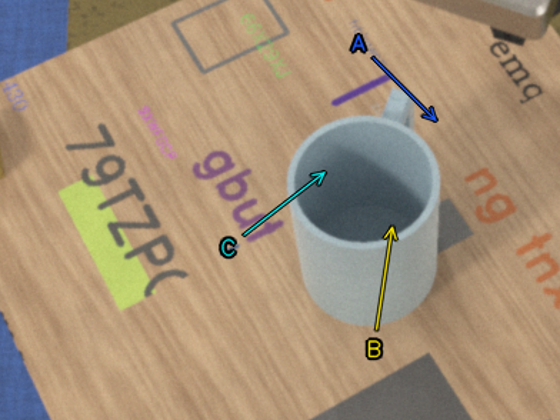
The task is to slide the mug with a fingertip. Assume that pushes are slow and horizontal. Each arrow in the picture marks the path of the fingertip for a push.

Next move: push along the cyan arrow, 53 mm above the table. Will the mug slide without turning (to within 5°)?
No
